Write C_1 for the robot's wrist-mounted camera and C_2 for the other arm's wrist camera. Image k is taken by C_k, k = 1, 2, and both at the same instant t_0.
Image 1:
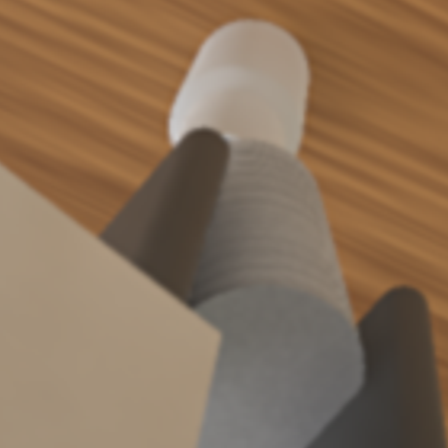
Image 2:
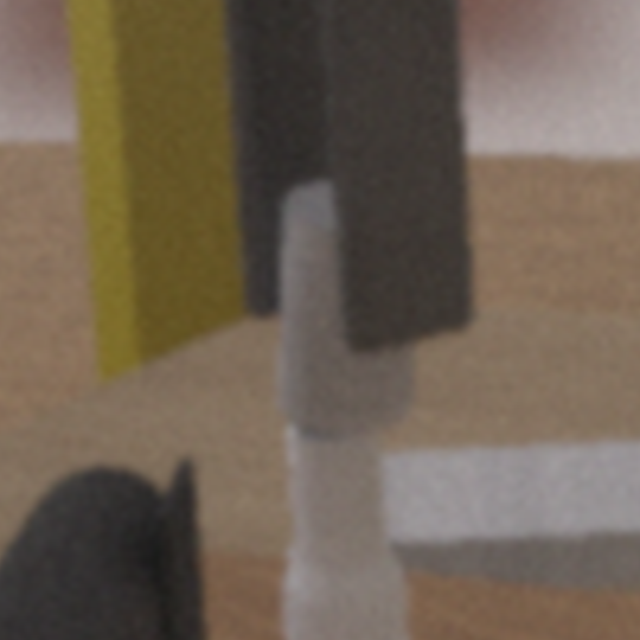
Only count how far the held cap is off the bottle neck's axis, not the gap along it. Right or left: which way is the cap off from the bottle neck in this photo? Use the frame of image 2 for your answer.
It's off to the right.

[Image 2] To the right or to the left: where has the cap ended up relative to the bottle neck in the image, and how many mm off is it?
To the right, 1.7 mm

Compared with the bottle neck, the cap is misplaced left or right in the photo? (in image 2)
Right

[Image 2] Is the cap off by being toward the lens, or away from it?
Toward the lens, 2.1 mm.

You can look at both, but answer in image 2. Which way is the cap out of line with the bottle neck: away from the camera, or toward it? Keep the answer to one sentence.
It is out of line toward the camera.

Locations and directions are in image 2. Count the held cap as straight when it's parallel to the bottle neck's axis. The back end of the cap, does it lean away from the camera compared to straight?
No

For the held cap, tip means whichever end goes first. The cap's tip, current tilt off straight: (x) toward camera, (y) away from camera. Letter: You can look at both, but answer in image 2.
y

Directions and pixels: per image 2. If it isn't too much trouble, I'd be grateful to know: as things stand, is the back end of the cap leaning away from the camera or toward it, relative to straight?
Toward

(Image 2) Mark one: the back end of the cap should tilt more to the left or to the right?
left

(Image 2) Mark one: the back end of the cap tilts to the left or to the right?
right
